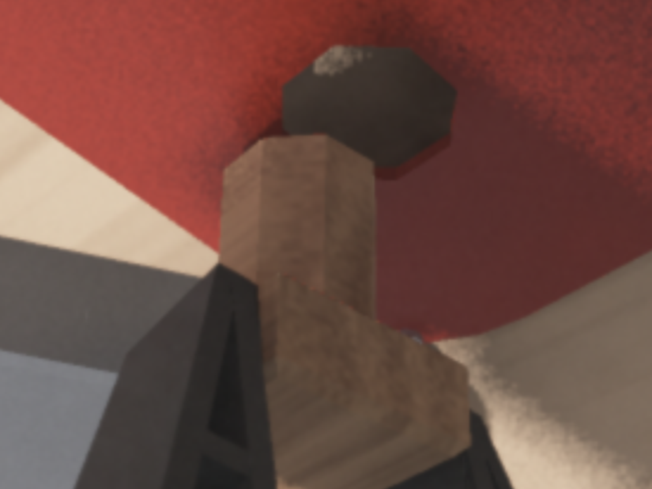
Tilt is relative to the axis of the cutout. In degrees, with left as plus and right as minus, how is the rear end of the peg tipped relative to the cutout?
-2°
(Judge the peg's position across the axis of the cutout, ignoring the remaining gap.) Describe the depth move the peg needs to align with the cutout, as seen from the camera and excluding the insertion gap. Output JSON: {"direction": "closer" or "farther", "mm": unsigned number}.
{"direction": "closer", "mm": 4.5}
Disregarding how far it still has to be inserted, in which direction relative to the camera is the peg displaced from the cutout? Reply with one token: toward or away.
away
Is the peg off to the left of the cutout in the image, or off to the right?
It's off to the left.
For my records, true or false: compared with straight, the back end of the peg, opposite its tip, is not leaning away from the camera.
False
